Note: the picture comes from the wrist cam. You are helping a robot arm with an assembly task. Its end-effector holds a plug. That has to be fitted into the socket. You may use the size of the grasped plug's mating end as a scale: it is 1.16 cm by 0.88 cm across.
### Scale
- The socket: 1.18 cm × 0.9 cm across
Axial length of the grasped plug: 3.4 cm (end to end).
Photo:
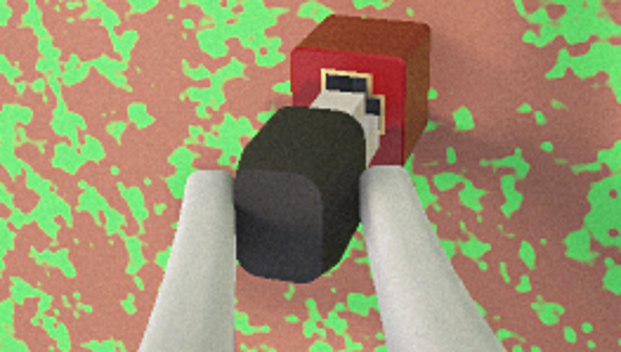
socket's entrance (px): (346, 110)
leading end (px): (344, 126)
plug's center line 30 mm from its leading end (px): (285, 214)
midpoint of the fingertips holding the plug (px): (297, 196)
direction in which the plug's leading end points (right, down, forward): [0.33, -0.28, 0.90]
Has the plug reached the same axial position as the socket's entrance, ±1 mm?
no
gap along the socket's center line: 6.3 mm
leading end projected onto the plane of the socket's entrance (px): (355, 111)
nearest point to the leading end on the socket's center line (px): (334, 125)
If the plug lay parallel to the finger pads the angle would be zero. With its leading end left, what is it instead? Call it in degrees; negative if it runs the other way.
-20
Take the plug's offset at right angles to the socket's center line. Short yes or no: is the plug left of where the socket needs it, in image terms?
No
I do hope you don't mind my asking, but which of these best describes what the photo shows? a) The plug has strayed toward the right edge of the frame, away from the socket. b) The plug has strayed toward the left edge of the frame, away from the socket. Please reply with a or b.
a
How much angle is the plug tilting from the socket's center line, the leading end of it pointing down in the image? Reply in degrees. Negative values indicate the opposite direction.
0
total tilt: 2 degrees
